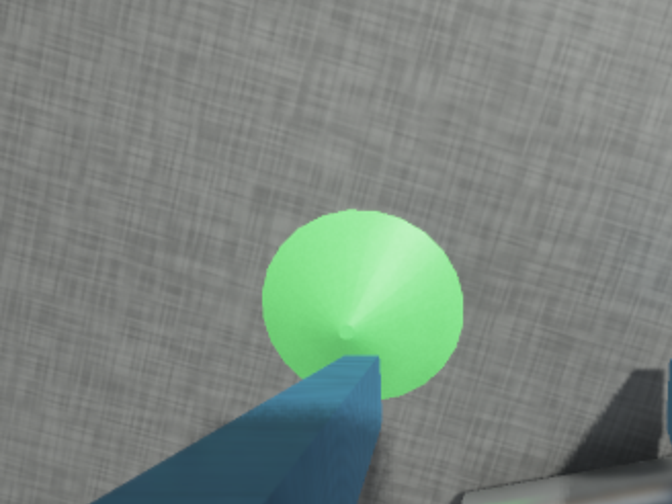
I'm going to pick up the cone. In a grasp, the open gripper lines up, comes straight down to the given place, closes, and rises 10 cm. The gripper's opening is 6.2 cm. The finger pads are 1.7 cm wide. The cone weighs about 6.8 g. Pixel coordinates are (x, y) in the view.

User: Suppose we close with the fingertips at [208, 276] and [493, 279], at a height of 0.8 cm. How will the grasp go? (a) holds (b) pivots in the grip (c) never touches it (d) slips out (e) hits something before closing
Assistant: d
